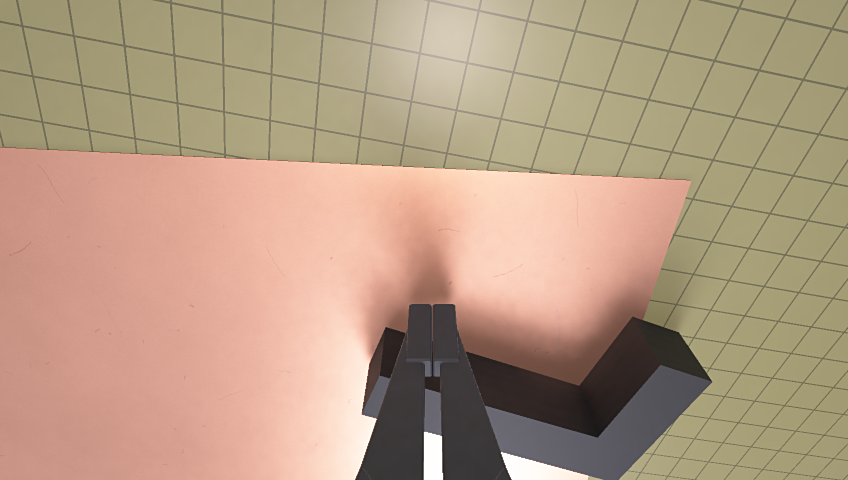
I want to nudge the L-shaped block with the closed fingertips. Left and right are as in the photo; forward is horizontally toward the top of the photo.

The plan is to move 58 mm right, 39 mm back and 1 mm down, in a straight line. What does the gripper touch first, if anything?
The L-shaped block
